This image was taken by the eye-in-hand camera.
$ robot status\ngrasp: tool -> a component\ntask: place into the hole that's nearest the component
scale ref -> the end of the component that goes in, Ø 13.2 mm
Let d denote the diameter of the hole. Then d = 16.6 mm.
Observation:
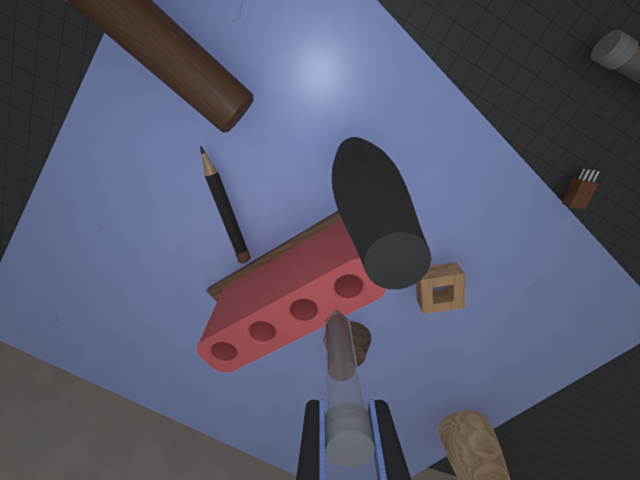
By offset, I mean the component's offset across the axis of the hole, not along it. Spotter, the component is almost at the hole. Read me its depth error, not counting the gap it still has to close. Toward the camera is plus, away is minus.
-3.0 mm
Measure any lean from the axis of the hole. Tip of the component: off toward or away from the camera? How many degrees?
Away, 5°
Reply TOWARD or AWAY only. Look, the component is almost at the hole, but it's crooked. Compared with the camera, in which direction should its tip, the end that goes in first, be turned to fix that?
TOWARD
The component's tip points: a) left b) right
a
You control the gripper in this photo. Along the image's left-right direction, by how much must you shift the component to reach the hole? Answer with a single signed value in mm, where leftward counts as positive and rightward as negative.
-8.6 mm
